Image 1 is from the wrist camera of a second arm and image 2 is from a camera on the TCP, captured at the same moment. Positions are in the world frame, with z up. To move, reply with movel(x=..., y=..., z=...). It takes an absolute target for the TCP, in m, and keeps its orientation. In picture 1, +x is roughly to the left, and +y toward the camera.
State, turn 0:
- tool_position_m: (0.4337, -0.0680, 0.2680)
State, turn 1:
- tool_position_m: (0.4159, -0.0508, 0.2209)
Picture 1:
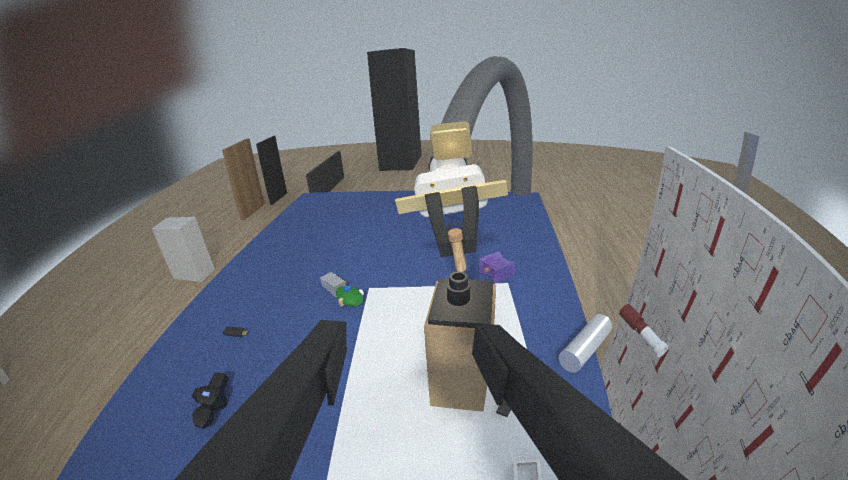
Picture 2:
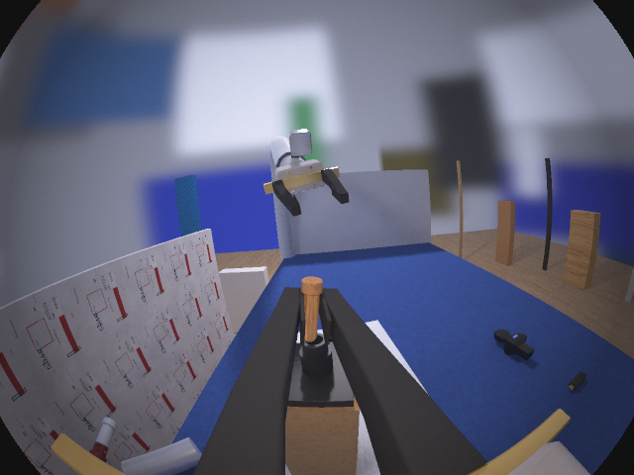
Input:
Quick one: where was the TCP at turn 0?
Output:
(0.4337, -0.0680, 0.2680)
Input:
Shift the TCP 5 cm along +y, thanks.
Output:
movel(x=0.4159, y=-0.0008, z=0.2209)
